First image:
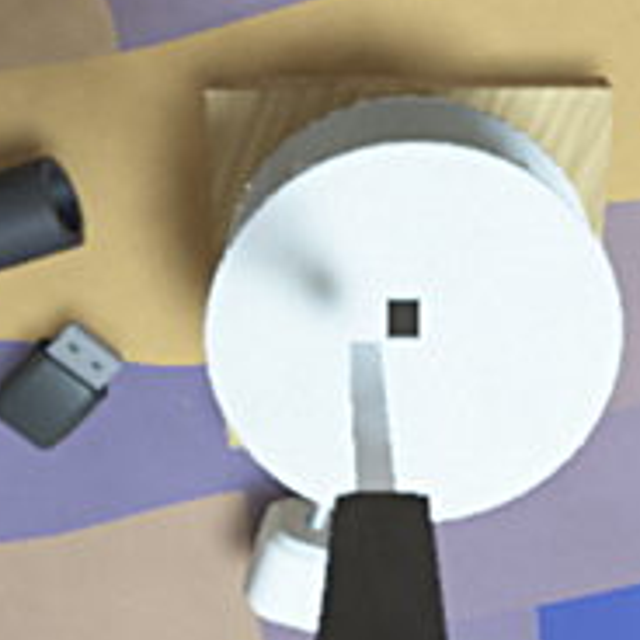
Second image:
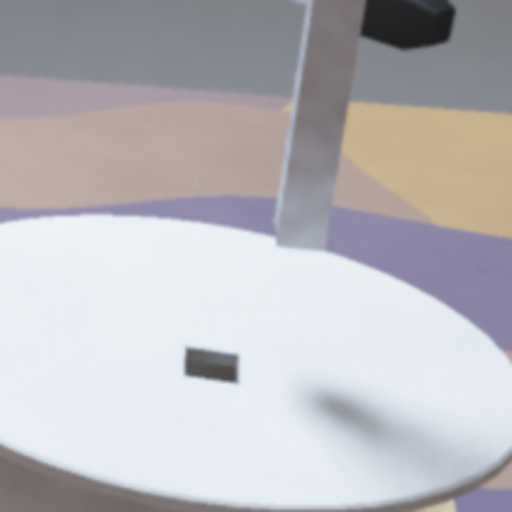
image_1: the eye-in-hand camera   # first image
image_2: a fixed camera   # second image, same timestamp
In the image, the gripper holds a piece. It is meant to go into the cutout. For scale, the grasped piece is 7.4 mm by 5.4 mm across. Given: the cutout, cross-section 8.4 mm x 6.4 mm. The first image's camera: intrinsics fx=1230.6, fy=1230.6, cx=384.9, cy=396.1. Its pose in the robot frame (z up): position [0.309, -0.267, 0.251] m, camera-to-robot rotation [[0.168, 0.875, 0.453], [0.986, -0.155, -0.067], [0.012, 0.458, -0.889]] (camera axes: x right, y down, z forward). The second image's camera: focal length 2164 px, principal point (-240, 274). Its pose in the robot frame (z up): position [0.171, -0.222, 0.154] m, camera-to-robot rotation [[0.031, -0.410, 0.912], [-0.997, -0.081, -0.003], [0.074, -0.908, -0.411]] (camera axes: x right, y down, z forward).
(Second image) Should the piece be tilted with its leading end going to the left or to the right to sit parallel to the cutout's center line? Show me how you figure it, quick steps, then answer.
Leading end at (298, 238)
20 mm back along its center line: (324, 73)
If it were straight, that would be at (331, 71)
The difference has a component of 5.9 px to the left
At about 9.4 px/mm, that's 5.9 / 9.4 = 0.6 mm
Its rear end leans asin(0.6 / 20) = 2° that way, so its leading end points to the right
Answer: Left
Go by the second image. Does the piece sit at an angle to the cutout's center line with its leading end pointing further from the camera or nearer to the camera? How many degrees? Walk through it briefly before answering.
If it were straight, the piece would be seen about 69° from end-on
It's seen about 66° from end-on
Its rear end leans 69 - 66 = 3° nearer to the camera, so its leading end points further from the camera
Answer: Further, 3°
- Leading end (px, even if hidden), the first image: (364, 359)
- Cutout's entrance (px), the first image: (403, 319)
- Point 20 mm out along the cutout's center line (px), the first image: (406, 366)
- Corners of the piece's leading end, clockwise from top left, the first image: (351, 342), (377, 341), (377, 376), (351, 377)
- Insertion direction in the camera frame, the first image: [-0.01, -0.46, 0.89]
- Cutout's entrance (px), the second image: (212, 364)
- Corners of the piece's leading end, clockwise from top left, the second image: (278, 224), (318, 228), (319, 252), (278, 248)
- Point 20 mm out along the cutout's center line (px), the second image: (240, 207)
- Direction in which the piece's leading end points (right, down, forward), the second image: [-0.03, 0.90, 0.44]
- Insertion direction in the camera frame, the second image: [-0.07, 0.91, 0.41]
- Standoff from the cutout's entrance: 17.3 mm
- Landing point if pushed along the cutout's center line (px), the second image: (272, 374)
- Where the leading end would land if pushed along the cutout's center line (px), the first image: (365, 318)
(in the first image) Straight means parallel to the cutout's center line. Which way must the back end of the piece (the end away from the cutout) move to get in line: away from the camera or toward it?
Away from the camera
